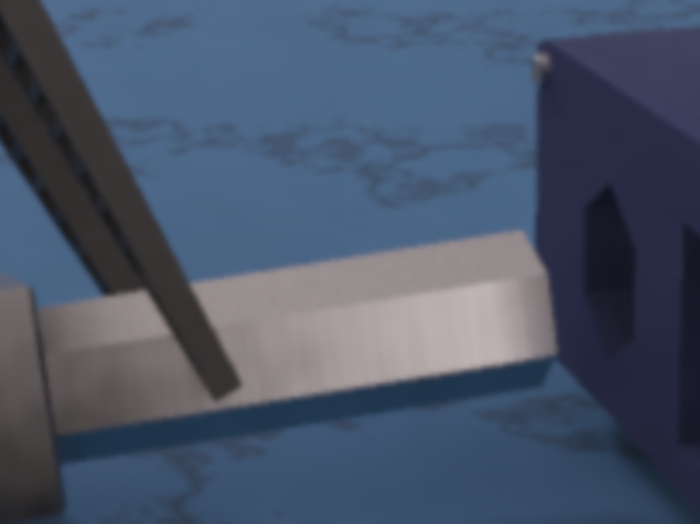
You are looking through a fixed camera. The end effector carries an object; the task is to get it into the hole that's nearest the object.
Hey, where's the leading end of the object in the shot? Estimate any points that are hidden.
(531, 309)
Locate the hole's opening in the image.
(608, 272)
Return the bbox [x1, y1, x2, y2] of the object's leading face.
[509, 235, 555, 383]
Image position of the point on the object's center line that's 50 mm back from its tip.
(226, 358)
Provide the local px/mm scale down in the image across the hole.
6.2
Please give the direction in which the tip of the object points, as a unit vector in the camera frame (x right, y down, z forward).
[0.99, -0.16, 0.03]
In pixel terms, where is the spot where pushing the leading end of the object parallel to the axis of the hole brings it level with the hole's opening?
(607, 302)
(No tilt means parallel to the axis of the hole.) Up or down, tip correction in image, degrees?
Down 4°
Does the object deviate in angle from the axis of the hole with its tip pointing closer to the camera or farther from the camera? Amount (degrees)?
0°
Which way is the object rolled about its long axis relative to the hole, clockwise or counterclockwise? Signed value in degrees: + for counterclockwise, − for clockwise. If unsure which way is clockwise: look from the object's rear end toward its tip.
13
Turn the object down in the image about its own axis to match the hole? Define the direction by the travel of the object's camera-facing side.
Yes
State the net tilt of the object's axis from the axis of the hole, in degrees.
4°
